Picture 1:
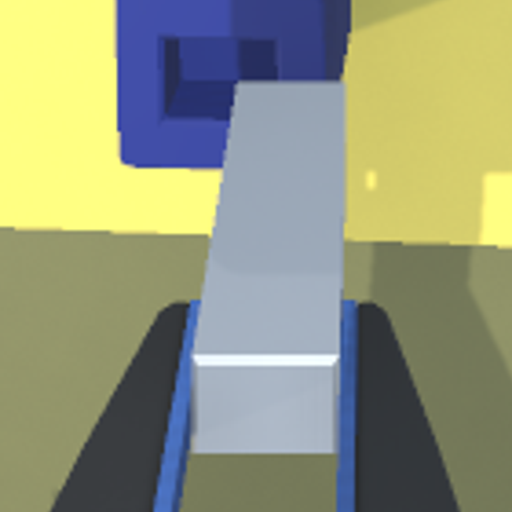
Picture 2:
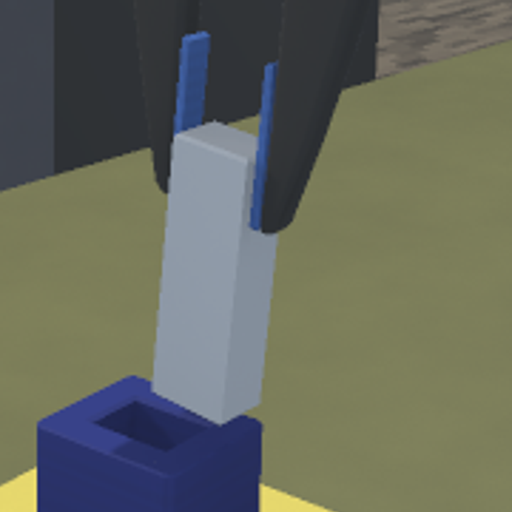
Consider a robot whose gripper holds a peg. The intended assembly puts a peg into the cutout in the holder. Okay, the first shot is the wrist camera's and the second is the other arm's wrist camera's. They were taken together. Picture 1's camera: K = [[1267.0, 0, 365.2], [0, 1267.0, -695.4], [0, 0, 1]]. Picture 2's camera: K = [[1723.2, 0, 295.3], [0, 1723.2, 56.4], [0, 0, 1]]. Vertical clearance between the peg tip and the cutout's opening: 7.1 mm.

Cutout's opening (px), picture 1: (219, 82)
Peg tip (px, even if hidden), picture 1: (291, 115)
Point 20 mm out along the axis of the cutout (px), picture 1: (186, 180)
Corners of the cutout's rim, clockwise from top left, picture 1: (162, 40), (275, 43), (277, 124), (164, 121)
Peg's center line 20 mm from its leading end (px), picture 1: (281, 225)
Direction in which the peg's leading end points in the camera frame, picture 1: [0.00, 0.00, 1.00]
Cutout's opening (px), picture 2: (149, 422)
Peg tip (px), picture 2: (205, 400)
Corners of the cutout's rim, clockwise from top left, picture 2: (90, 420), (135, 396), (209, 424), (165, 448)
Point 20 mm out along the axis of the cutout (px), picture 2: (151, 308)
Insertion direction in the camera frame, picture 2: [-0.03, 0.97, 0.25]
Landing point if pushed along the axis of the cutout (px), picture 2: (204, 441)
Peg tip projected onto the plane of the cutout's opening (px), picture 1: (299, 82)

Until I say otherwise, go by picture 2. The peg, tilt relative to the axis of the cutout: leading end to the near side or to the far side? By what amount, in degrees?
3° to the far side

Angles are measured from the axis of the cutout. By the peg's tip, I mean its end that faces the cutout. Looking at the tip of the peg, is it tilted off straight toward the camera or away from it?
Away

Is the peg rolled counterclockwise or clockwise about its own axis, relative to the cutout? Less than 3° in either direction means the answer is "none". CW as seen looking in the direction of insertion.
none

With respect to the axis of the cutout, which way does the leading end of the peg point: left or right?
Left

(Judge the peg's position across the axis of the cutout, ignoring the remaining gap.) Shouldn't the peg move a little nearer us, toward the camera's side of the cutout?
No

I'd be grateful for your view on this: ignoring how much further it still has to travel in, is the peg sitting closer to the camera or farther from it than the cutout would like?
closer
